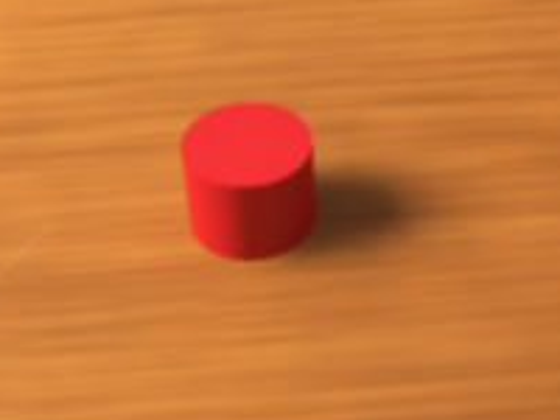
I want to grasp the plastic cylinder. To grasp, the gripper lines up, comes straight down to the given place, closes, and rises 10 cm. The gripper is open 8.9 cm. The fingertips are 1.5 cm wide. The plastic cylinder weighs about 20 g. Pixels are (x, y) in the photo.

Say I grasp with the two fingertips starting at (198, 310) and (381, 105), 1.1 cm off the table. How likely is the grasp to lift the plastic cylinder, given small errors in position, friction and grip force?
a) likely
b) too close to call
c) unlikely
b
